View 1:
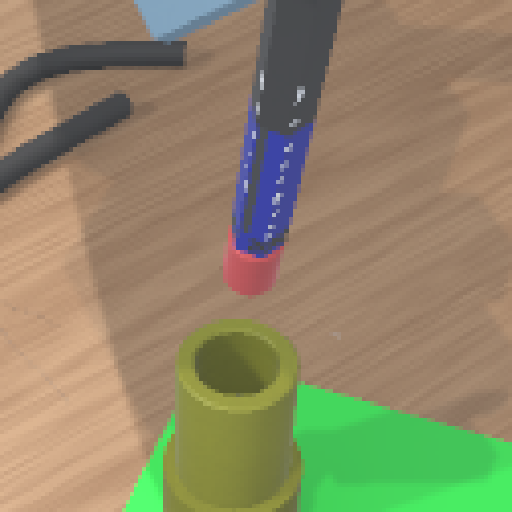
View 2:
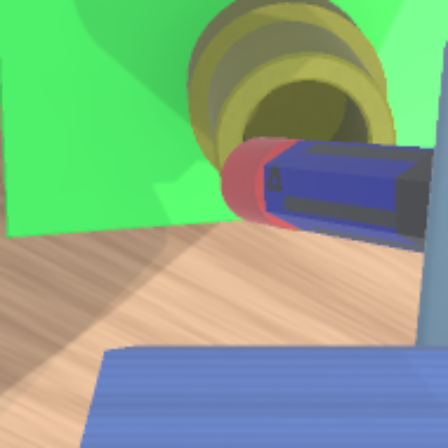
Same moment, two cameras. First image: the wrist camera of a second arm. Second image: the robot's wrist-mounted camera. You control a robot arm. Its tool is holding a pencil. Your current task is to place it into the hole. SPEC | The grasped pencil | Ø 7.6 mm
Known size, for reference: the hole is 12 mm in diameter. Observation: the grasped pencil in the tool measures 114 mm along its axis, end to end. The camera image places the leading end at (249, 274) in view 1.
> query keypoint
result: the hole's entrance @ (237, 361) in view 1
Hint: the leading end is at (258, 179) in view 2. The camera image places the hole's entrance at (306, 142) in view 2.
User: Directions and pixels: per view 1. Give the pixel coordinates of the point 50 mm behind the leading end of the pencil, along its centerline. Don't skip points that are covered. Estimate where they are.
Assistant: (295, 46)

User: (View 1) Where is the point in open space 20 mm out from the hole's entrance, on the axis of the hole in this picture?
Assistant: (243, 258)

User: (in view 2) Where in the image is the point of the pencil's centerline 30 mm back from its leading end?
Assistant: (388, 195)

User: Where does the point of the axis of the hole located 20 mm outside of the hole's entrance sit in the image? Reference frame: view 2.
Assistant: (324, 189)

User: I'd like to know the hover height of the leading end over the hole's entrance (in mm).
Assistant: 12.1 mm

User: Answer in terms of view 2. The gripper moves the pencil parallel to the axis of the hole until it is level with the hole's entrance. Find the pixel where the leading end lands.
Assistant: (251, 152)

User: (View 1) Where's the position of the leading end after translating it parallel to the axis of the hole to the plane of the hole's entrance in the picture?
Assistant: (245, 335)

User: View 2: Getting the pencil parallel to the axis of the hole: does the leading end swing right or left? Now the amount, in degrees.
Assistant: right, 16 deg

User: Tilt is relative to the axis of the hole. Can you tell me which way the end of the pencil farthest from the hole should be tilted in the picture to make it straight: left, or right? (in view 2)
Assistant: Left

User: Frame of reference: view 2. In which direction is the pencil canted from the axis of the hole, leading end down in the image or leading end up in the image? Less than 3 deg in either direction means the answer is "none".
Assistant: down

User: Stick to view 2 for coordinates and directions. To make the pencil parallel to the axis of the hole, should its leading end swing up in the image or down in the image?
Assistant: up

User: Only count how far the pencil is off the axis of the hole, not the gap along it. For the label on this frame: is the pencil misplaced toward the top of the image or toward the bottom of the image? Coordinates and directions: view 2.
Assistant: Bottom

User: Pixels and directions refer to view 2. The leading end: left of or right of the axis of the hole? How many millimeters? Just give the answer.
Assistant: left, 5.2 mm

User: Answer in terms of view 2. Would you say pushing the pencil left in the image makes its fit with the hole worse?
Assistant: Yes
